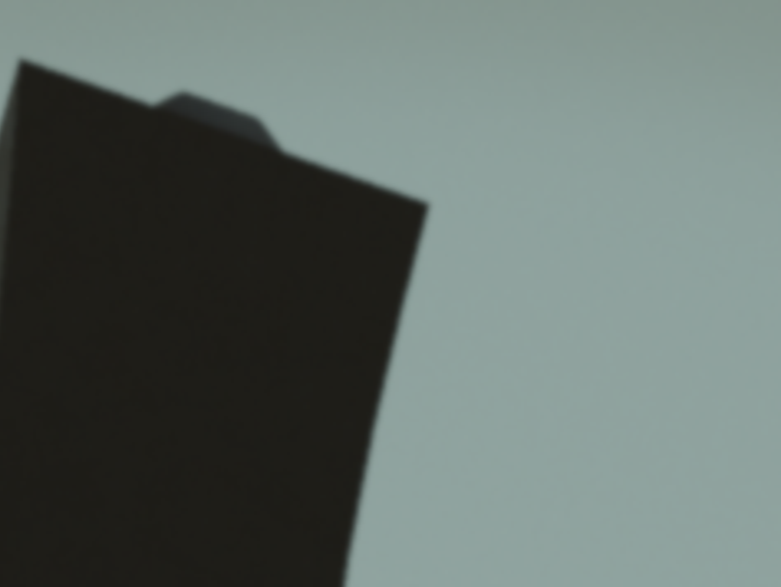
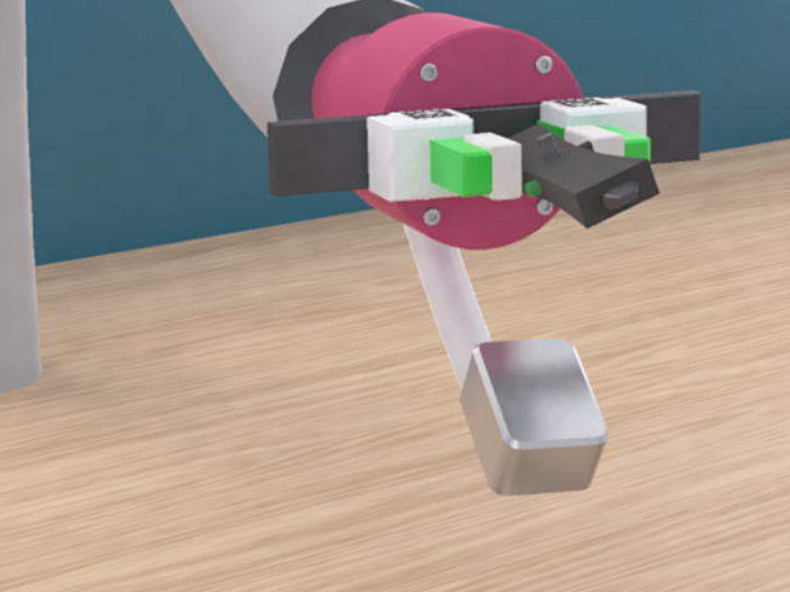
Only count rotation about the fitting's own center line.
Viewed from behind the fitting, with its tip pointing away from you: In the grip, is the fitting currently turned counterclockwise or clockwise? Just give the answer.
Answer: Clockwise
